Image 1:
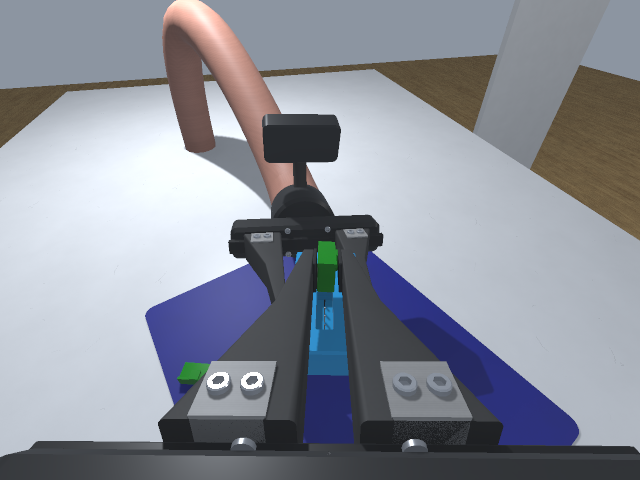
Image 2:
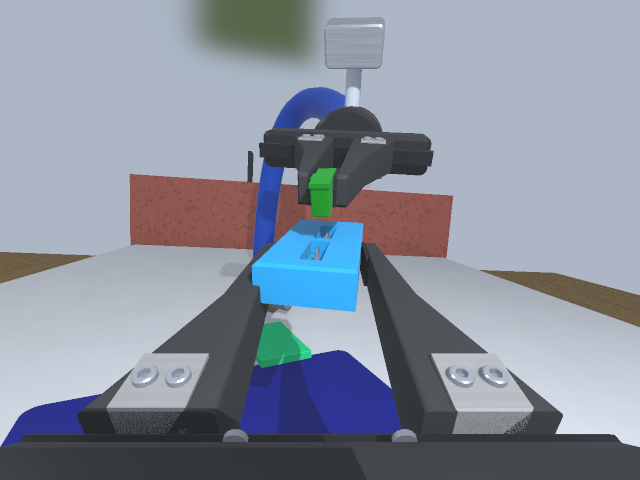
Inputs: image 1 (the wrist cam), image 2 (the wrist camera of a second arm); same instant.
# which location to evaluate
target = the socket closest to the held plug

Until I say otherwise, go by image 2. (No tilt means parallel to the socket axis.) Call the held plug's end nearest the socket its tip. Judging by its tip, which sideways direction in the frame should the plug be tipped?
Left
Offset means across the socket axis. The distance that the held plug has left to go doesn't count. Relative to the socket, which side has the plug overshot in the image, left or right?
Left
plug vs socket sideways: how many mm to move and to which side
1.1 mm, right
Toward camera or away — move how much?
7.3 mm away from the camera.
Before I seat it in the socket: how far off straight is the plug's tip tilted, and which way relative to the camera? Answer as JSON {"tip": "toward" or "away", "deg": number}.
{"tip": "away", "deg": 10.6}
